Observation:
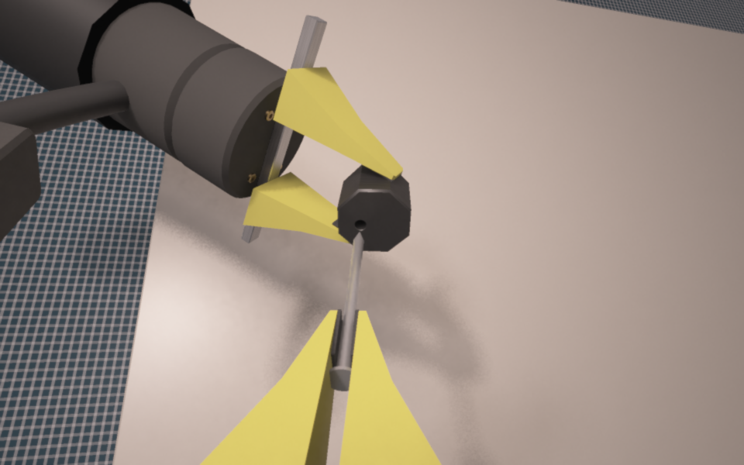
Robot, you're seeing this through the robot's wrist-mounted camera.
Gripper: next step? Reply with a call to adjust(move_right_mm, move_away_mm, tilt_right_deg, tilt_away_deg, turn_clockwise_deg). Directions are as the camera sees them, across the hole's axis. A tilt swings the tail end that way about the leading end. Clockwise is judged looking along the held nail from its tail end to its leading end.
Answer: adjust(0.0, 0.0, 0, 0, 0)
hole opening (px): (360, 225)
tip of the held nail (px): (359, 232)
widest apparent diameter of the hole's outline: 11 px
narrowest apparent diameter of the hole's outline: 10 px
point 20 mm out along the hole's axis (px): (357, 251)
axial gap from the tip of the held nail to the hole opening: 6.2 mm
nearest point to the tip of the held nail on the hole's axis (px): (359, 232)
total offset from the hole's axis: 0.0 mm
